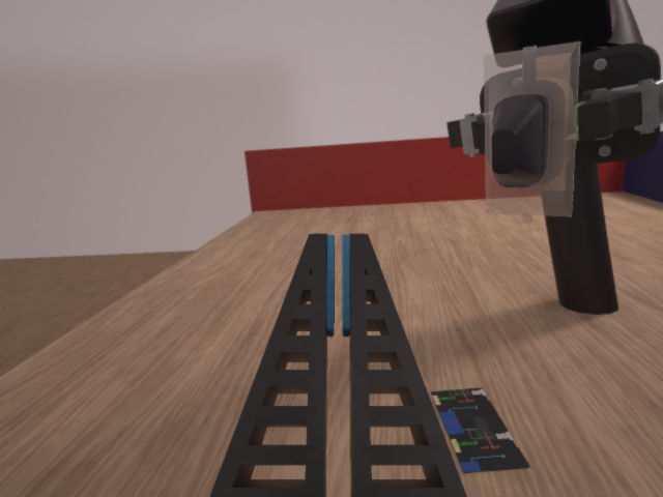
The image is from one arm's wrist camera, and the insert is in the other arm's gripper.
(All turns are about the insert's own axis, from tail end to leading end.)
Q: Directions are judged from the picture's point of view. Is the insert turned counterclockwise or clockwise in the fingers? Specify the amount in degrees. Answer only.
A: clockwise, 6°
